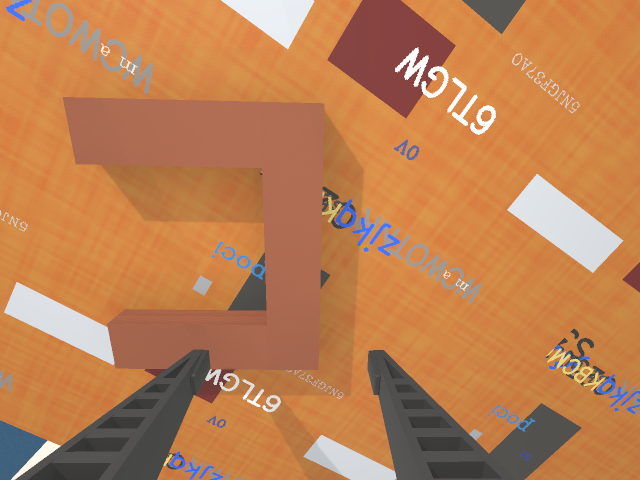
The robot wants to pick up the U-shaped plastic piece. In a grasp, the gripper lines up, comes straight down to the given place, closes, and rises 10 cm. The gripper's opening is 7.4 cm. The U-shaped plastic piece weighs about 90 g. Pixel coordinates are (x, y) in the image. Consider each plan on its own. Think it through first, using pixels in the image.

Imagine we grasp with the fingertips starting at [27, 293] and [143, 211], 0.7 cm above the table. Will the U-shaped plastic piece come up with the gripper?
Way in: clear.
Between the pads: nothing. They close 2.0 cm to the side of it.
Answer: No.

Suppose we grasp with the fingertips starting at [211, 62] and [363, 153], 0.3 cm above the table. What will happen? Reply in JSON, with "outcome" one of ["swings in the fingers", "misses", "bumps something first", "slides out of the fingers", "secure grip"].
Way in: clear.
The fingers overlap it by 1.1 cm from their tips.
They meet a corner or a slope.
That's too steep for friction to hold.
Answer: {"outcome": "slides out of the fingers"}

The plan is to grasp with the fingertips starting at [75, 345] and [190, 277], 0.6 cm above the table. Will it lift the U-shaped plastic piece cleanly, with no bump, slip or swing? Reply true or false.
Way in: clear.
The fingers overlap it by 0.8 cm from their tips.
They meet a corner or a slope.
That's too steep for friction to hold.
Answer: false
